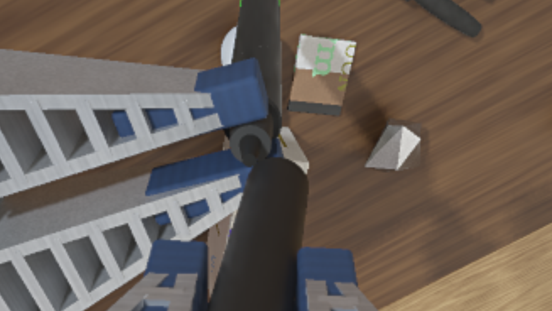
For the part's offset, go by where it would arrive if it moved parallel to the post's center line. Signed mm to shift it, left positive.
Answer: 5.7 mm
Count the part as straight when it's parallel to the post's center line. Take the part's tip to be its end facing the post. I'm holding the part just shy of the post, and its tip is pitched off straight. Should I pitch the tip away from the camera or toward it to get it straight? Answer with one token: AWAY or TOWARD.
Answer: TOWARD
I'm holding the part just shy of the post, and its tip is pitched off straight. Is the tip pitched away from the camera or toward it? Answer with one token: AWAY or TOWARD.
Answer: AWAY
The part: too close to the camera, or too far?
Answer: Too far
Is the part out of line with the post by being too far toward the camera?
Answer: No
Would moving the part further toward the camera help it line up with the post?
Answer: Yes
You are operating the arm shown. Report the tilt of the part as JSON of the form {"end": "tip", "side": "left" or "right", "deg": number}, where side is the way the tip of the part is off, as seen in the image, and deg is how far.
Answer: {"end": "tip", "side": "right", "deg": 6}
